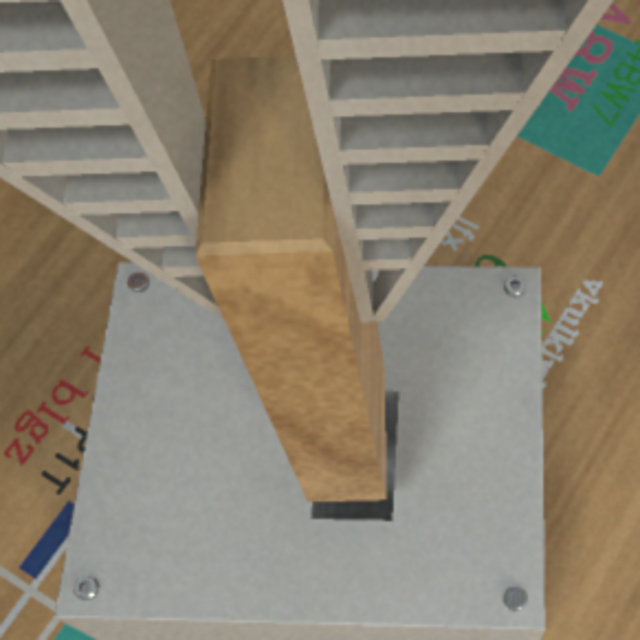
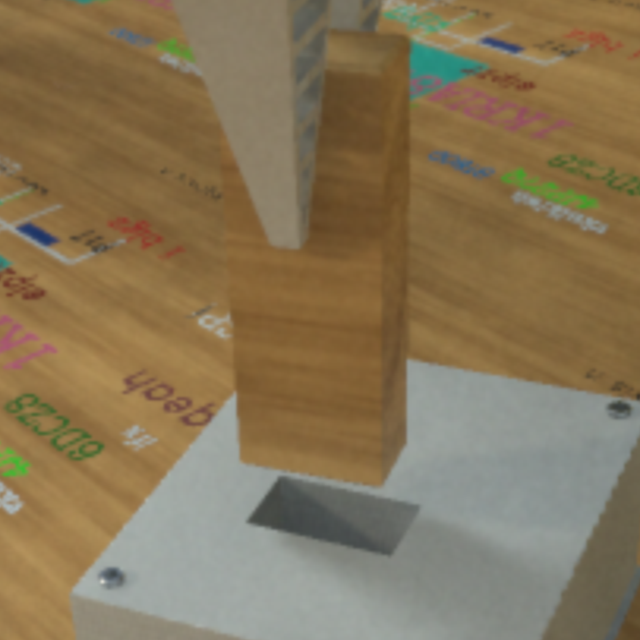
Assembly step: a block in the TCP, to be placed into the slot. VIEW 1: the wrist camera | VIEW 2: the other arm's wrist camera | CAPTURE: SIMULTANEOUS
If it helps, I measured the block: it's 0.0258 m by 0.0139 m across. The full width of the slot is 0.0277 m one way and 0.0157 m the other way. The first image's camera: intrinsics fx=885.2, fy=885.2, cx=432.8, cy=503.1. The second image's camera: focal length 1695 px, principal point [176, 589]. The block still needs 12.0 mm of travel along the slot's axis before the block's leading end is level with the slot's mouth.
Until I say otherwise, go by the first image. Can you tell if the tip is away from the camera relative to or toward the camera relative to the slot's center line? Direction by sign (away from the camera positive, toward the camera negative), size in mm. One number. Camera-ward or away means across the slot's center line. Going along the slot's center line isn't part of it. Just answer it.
-1.6

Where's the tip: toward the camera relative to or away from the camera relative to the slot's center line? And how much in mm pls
toward, 1.6 mm

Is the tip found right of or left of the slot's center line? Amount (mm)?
left, 0.6 mm

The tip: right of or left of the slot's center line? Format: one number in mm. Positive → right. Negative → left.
-0.6

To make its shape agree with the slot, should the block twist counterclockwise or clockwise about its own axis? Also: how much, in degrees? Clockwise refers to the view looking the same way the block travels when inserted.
clockwise, 3°

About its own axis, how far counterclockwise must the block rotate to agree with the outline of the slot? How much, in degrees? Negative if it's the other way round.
-3
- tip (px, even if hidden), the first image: [347, 436]
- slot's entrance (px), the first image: [356, 453]
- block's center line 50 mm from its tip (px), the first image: [303, 277]
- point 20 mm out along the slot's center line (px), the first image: [343, 408]
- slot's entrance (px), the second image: [333, 514]
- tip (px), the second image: [323, 456]
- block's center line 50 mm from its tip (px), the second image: [316, 192]
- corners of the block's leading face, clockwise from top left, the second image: [271, 427], [400, 449], [378, 487], [246, 464]
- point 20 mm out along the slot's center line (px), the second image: [331, 420]
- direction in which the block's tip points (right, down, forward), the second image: [0.08, 0.78, 0.62]
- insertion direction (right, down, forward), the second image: [0.08, 0.78, 0.62]
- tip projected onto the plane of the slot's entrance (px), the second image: [324, 512]
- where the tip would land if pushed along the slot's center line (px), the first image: [354, 461]
